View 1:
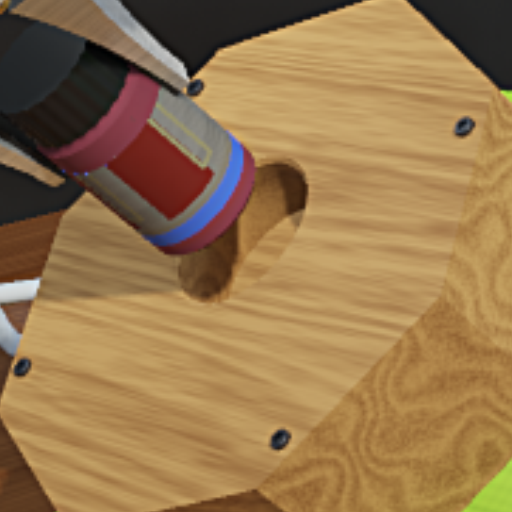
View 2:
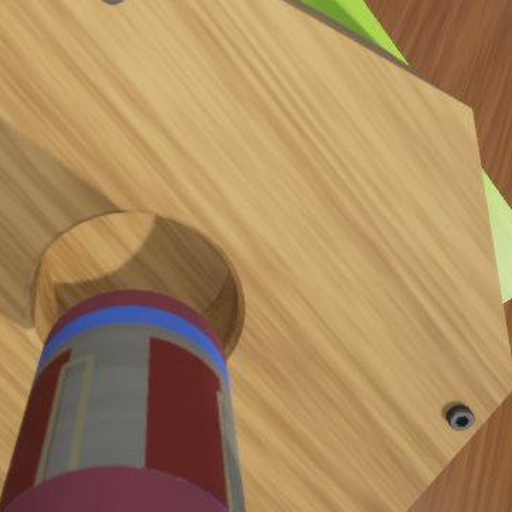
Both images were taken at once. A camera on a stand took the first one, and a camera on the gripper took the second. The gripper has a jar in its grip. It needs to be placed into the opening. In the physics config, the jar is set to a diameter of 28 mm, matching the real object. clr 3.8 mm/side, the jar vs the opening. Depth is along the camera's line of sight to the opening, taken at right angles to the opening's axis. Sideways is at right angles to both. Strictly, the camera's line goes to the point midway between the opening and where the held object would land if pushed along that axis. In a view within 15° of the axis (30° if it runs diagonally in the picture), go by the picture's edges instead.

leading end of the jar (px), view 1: x=209, y=205
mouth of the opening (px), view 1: x=239, y=230
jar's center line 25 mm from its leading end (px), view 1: x=129, y=136
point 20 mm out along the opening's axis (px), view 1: x=176, y=177
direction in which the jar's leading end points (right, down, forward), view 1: [0.58, 0.53, 0.63]
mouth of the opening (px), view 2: x=133, y=310
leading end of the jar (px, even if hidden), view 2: x=133, y=361
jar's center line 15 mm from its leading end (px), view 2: x=128, y=441
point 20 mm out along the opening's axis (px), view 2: x=125, y=400
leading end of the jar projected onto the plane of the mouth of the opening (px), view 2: x=137, y=318
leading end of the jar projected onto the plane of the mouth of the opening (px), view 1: x=242, y=232
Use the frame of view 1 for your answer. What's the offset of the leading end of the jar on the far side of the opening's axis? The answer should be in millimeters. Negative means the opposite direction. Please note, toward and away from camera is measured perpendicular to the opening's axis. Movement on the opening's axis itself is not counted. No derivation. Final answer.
-1.7
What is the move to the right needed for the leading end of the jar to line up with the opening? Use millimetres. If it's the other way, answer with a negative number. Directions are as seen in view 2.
-0.8
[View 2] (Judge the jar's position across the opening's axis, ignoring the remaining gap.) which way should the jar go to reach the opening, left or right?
left
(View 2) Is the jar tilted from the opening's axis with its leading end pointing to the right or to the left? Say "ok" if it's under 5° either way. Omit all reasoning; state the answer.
ok
